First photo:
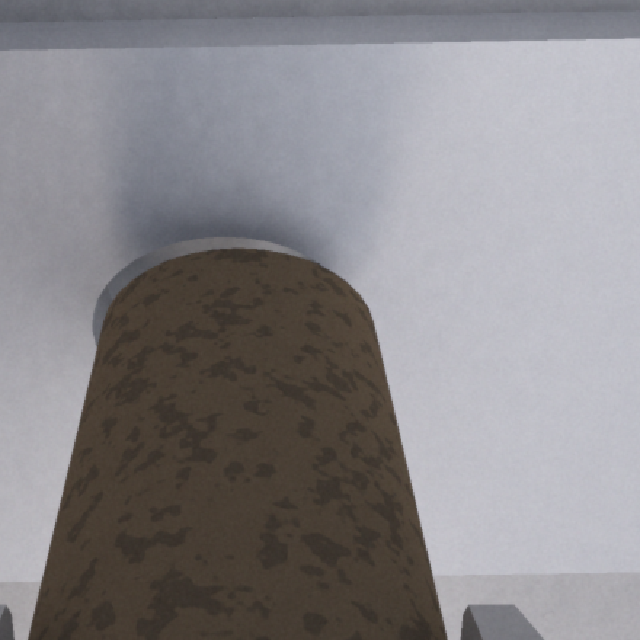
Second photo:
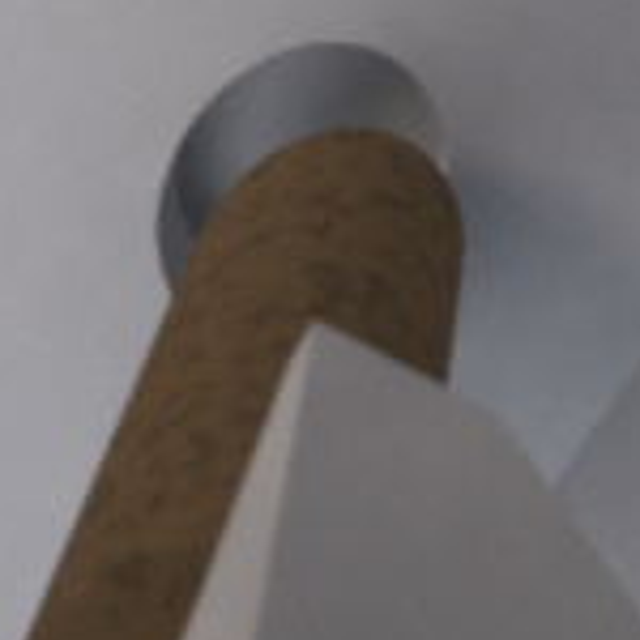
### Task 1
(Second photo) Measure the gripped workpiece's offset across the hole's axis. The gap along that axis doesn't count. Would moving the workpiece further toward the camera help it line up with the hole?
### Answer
Yes
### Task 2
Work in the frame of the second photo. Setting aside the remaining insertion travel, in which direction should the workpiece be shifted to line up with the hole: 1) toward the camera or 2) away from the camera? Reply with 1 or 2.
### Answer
1
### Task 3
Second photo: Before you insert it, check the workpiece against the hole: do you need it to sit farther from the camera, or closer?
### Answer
Closer
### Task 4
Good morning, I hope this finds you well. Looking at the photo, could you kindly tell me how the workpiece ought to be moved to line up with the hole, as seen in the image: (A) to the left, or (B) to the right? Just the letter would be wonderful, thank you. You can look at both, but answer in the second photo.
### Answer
A
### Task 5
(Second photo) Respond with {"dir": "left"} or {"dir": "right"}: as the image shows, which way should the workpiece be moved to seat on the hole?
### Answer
{"dir": "left"}
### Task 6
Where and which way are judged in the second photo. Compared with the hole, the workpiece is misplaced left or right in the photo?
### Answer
Right
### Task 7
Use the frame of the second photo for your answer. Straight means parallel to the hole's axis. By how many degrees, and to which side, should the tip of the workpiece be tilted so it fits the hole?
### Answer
2.4° to the left
